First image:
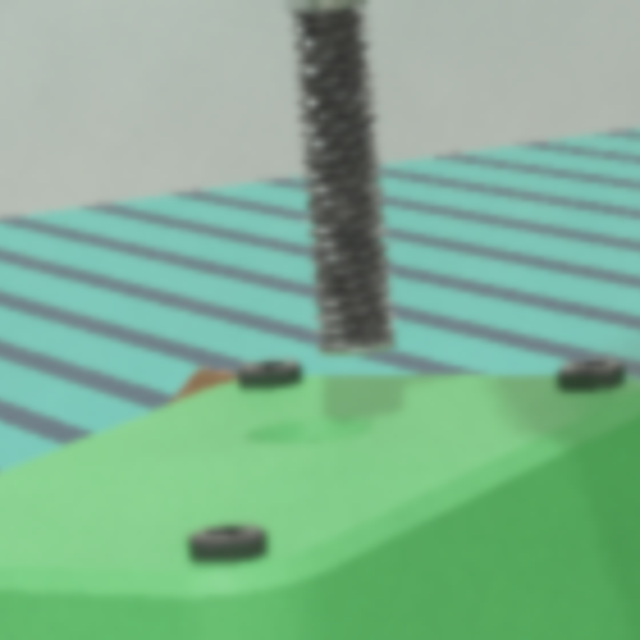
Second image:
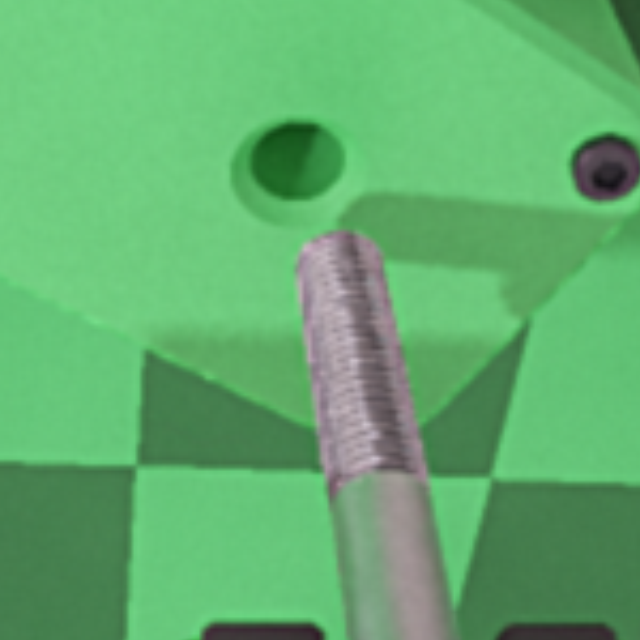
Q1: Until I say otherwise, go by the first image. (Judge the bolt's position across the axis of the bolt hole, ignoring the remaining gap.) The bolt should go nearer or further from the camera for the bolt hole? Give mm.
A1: Nearer, 2.8 mm.
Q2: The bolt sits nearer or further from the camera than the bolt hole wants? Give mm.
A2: Further, 2.8 mm.
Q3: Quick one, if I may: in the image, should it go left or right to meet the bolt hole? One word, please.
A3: left
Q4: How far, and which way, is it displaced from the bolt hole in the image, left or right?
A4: 3.7 mm right
